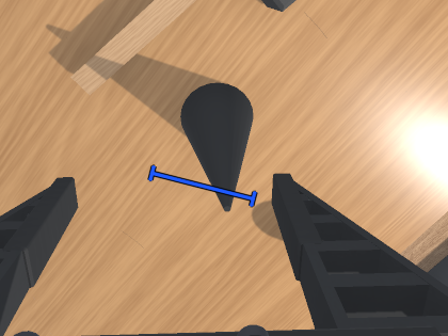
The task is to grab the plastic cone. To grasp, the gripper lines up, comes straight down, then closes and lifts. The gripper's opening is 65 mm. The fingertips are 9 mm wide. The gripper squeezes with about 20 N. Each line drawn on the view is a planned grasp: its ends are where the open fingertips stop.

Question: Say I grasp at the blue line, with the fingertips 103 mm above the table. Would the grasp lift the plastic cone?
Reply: Yes.
